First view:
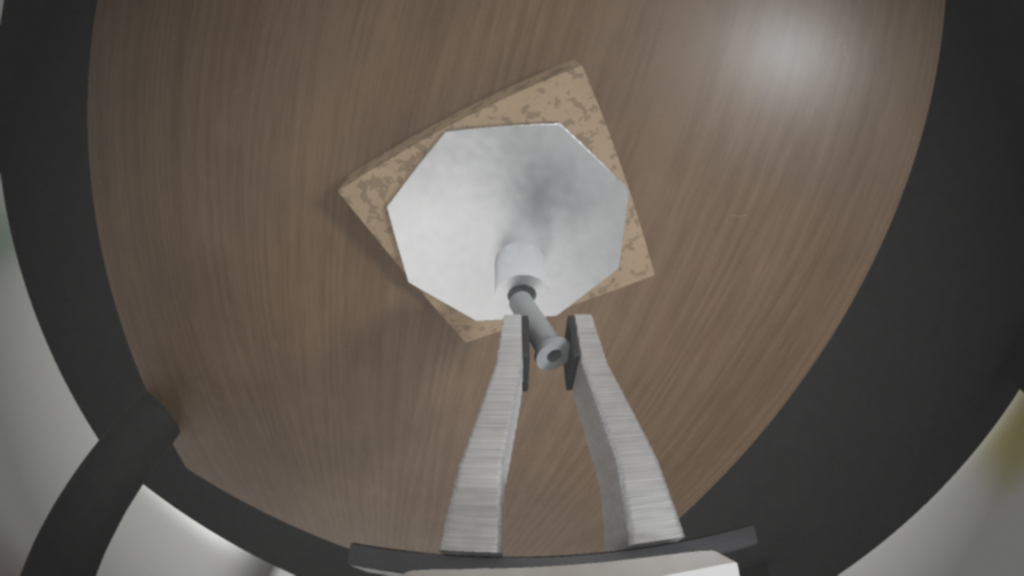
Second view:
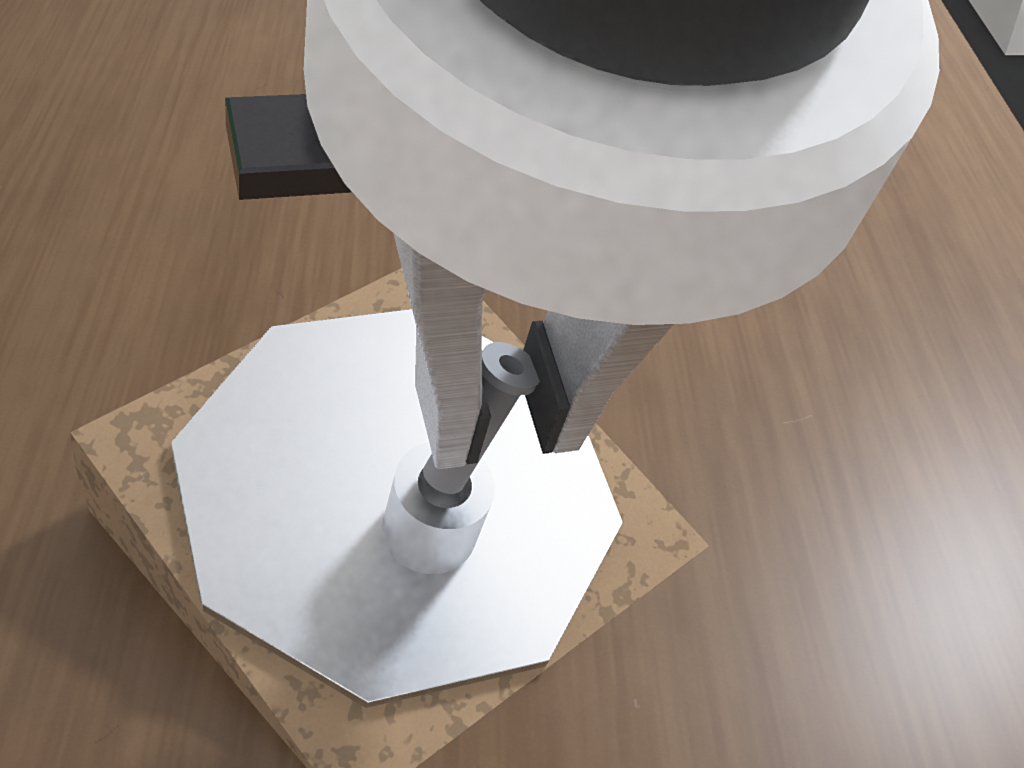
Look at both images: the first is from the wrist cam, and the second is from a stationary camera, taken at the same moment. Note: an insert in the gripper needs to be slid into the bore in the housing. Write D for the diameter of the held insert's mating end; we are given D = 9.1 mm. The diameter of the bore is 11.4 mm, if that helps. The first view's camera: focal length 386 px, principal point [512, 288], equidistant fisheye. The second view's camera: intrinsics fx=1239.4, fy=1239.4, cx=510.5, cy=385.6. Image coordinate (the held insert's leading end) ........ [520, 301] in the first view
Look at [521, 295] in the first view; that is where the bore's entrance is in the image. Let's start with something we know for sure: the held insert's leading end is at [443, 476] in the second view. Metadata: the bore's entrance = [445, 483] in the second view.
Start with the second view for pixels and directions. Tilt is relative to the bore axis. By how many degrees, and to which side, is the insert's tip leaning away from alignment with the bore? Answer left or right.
10 degrees, left
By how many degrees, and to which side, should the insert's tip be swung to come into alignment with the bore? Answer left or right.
10 degrees, right
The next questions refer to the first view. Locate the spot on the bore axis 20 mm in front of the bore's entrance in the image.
[524, 334]
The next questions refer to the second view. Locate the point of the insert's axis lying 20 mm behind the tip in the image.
[484, 410]
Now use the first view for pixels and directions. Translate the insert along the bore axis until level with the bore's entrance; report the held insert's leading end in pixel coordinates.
[519, 295]
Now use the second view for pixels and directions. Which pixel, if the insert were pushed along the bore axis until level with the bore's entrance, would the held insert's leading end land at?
[441, 484]
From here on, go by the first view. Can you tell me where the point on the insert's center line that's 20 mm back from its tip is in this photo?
[539, 332]
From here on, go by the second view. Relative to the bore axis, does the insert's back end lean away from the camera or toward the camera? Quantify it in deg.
17° away
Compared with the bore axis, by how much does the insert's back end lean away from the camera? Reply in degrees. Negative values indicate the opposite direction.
17
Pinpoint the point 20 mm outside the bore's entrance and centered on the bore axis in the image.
[461, 432]
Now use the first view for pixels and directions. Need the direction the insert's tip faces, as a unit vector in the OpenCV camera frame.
[-0.32, -0.50, 0.80]
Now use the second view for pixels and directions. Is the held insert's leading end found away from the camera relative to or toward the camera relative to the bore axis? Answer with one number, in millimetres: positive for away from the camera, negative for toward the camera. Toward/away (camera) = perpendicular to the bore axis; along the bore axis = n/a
-0.5
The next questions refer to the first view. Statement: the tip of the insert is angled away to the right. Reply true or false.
false
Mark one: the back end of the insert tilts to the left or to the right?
right
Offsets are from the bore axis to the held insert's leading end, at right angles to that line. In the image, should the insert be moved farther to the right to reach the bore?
Yes
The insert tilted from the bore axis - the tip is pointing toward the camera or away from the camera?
Away
